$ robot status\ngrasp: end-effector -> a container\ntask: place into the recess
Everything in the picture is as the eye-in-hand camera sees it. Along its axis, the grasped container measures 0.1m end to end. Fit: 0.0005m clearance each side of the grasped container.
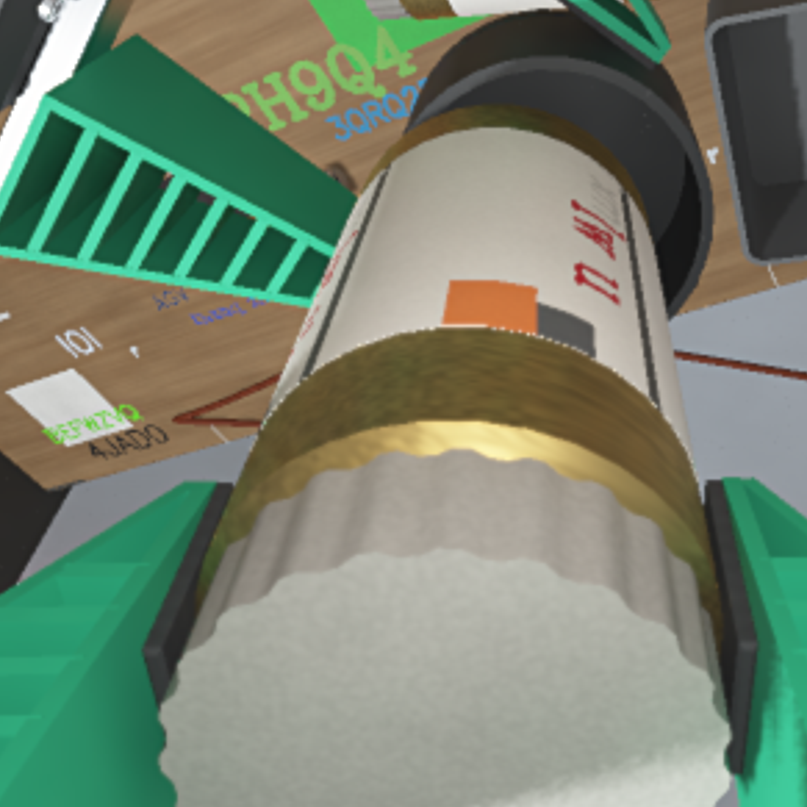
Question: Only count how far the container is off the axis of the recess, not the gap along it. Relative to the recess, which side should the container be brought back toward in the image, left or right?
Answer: Right

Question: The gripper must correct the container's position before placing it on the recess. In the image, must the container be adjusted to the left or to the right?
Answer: To the right

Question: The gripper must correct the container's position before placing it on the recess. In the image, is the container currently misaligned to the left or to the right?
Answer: To the left

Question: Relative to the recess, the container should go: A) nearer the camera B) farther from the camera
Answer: A

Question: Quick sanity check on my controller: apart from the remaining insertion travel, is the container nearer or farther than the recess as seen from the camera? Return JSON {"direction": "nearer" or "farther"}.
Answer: {"direction": "farther"}
